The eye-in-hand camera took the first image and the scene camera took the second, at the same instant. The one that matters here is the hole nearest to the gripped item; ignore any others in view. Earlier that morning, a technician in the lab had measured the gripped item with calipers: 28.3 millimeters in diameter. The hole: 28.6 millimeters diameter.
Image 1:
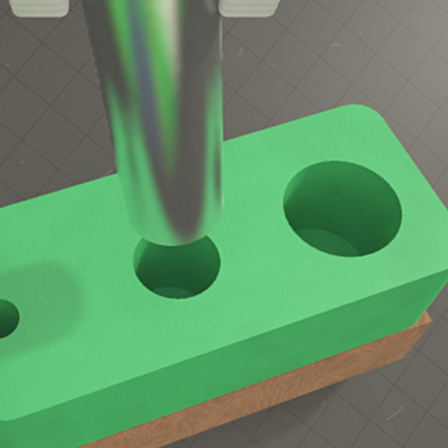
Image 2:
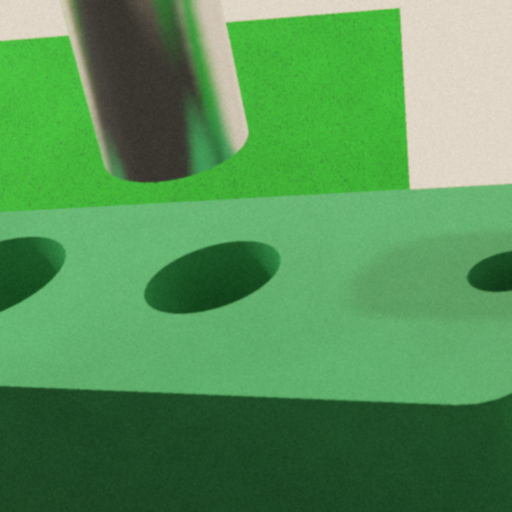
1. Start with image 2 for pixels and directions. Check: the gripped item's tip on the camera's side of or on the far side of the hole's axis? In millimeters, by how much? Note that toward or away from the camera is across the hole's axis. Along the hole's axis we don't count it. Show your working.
Image 2: tip at (175, 145), hole at (211, 276)
Image 1: tip at (174, 204), hole at (176, 260)
Let g be the gap along the axis, d the offset away from image 2's camera, and s the offset to the right in image 2
s ≈ 1.1 mm
In image 2 it looks 26.0 mm out along the axis: 0.9 g + 0.44 d = 26.0
In image 1 it looks -2.2 mm across the axis (right is positive): 0.88 d - 0.47 s = -2.2
Solving: g = 29.8 mm, d = -1.9 mm
Final answer: Camera's side, 1.9 mm
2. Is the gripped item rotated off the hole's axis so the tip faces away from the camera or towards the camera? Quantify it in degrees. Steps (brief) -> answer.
If it were straight, the gripped item would be seen about 70° from end-on
It's seen about 64° from end-on
Its back end leans 70 - 64 = 6° towards the camera, so its tip points away from the camera
Final answer: Away, 6 degrees
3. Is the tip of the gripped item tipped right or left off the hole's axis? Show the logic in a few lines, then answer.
Tip at (175, 145)
20 mm back along its center line: (152, 50)
If it were straight, that would be at (144, 49)
The difference has a component of 7.5 px right
At about 5.44 px/mm, that's 7.5 / 5.44 = 1.4 mm
Its back end leans asin(1.4 / 20) = 4° that way, so its tip points left
Final answer: Left
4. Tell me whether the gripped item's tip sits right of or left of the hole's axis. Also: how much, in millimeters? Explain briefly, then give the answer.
Tip at (175, 145), hole at (211, 276)
Gap along the axis ≈ 29.9 mm
Pushed straight in, it lands at (218, 278)
Its miss has a component of 5.3 px right
Scale that way ≈ 5.0 px/mm
Offset = 5.3 / 5.0 = 1.1 mm
Final answer: Right, 1.1 mm
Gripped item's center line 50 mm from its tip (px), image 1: (159, 72)
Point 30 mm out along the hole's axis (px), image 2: (168, 143)
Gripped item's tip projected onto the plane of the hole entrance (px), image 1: (169, 260)
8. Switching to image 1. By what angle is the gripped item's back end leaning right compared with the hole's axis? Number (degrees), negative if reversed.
-7
